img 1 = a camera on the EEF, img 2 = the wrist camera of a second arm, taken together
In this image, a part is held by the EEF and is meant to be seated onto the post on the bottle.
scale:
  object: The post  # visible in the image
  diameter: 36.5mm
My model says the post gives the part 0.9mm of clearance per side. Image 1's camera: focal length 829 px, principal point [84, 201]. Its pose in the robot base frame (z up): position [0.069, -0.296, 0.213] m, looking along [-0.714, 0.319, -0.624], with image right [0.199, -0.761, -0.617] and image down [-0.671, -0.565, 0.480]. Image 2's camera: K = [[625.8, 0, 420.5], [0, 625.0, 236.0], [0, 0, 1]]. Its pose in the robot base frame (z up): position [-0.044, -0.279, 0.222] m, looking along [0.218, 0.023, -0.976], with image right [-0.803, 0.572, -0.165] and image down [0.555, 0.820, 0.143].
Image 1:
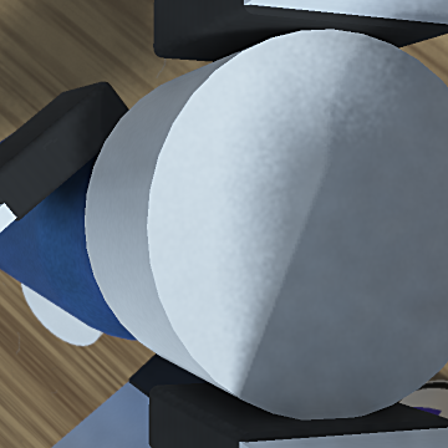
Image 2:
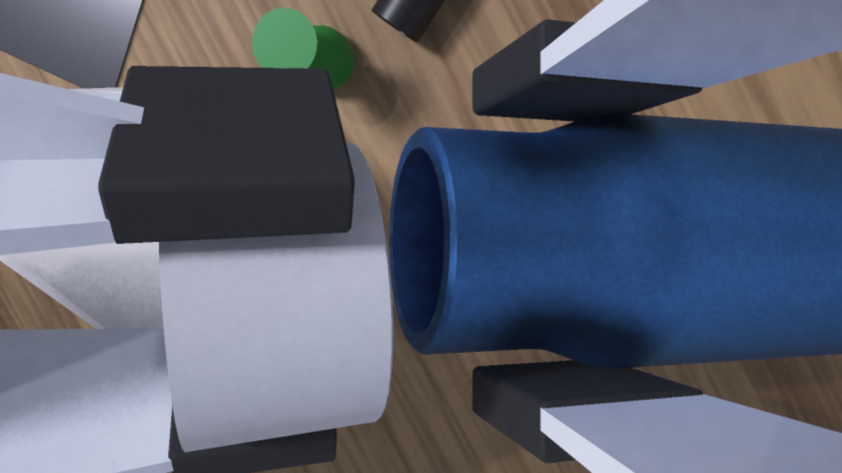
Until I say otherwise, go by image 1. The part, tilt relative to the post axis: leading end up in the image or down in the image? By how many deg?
2 degrees down
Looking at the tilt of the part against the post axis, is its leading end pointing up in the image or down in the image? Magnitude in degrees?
2 degrees down
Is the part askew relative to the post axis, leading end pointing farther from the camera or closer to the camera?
farther
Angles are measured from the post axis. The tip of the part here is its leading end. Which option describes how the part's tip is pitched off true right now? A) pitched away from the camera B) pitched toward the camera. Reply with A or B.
A
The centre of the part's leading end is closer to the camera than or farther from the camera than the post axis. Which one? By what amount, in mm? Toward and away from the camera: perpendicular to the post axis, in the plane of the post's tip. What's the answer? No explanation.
5.5 mm closer
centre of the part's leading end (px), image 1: [231, 220]
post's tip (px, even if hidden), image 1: [231, 242]
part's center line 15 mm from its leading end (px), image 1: [283, 222]
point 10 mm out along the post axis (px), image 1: [264, 249]
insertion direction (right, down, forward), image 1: [-0.30, -0.05, 0.95]
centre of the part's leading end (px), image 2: [358, 280]
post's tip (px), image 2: [414, 240]
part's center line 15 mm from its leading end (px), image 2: [259, 289]
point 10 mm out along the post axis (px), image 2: [353, 240]
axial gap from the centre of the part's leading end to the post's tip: 9.4 mm
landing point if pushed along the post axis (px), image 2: [416, 279]
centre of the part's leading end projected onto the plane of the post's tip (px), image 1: [202, 215]
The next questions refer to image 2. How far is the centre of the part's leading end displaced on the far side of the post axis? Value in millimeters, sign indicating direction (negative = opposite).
-0.8
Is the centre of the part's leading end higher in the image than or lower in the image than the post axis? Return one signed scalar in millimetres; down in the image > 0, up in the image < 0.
6.3
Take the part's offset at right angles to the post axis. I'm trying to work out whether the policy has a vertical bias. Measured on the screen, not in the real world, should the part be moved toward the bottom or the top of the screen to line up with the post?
Top
